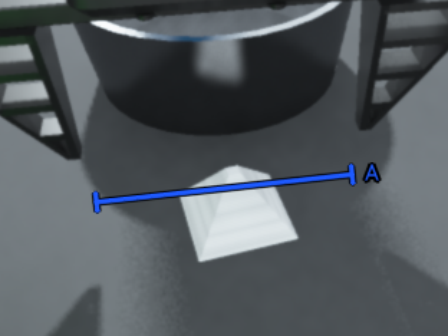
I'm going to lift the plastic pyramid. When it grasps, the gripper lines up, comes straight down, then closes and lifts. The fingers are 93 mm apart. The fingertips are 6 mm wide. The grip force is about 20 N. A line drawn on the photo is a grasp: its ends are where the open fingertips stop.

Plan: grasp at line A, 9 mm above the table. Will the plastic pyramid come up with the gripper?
No
